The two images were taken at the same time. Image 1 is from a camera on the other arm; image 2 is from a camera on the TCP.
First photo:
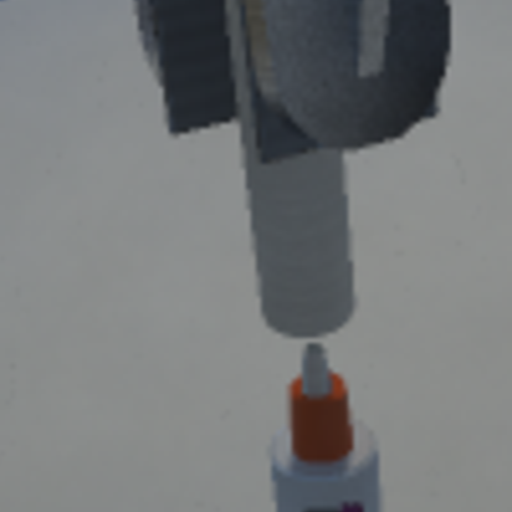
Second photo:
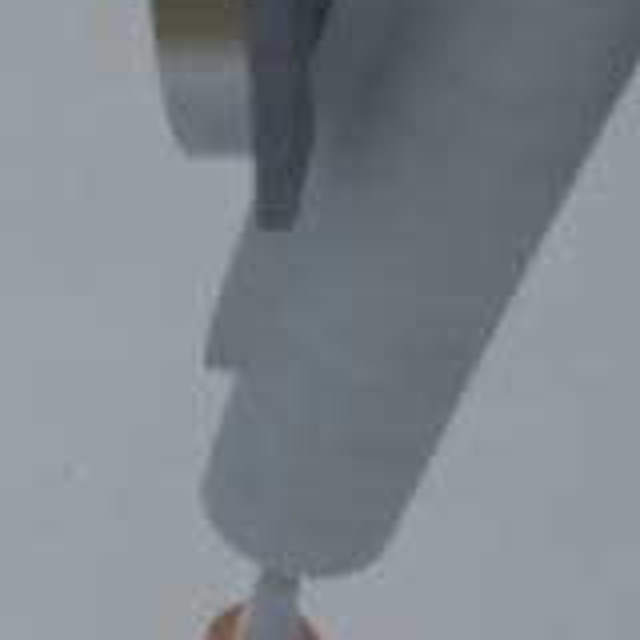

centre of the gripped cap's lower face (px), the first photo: [308, 308]
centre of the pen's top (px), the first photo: [313, 348]
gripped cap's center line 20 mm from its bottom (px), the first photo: [296, 185]
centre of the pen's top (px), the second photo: [279, 576]
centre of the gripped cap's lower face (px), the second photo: [297, 505]
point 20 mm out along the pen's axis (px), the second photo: [340, 333]
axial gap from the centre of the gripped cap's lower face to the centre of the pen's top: 7 mm
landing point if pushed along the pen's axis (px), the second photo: [279, 578]
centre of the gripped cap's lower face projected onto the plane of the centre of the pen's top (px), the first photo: [312, 349]

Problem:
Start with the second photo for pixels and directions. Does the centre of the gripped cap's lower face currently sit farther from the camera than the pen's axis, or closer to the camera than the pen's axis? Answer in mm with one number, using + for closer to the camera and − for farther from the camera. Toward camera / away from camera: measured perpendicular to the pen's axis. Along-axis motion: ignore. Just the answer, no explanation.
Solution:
0

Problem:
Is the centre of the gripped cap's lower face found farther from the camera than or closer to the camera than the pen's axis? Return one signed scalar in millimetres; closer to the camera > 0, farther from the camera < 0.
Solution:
0

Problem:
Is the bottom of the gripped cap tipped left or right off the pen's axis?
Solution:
left

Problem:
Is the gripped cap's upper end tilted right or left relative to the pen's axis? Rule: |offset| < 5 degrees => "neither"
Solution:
right

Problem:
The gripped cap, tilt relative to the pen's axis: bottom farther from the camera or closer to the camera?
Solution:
farther
